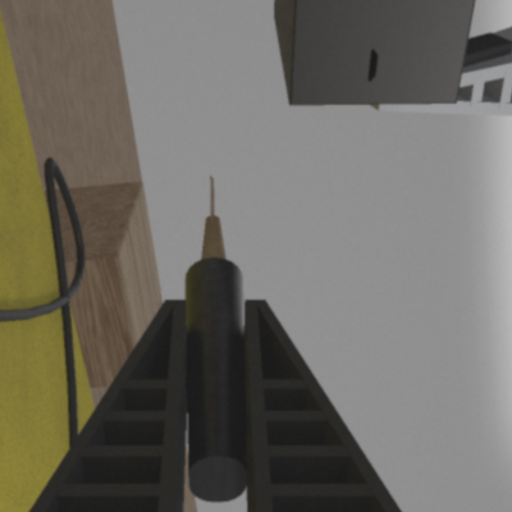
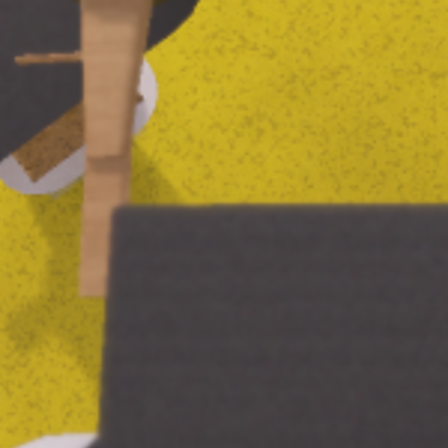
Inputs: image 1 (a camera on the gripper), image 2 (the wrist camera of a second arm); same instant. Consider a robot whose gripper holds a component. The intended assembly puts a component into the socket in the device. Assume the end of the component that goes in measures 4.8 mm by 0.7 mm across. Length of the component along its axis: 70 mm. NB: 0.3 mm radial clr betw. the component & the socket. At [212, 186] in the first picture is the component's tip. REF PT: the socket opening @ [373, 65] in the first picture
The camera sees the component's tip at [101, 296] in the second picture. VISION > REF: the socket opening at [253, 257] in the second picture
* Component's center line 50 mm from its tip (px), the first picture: [215, 366]
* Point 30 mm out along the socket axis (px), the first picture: [404, 142]
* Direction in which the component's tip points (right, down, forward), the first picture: [-0.01, -0.67, 0.74]
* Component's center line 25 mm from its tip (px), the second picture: [113, 50]
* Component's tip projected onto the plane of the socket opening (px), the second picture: [99, 326]
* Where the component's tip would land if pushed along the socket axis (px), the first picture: [212, 179]

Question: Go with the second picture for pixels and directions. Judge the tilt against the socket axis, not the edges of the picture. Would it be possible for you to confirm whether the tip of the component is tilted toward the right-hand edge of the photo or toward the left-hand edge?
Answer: It is tilted toward the right-hand edge.

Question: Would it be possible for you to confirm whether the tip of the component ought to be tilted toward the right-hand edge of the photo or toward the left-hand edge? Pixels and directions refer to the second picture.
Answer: It ought to be tilted toward the left-hand edge.

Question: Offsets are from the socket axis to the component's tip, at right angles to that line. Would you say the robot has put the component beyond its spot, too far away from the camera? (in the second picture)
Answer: Yes

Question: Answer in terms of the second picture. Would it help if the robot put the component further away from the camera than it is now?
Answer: No

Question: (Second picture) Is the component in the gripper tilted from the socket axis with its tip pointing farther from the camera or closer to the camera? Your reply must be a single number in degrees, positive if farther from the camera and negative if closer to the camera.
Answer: 0

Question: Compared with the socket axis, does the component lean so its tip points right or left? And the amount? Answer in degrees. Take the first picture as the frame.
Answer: 0°
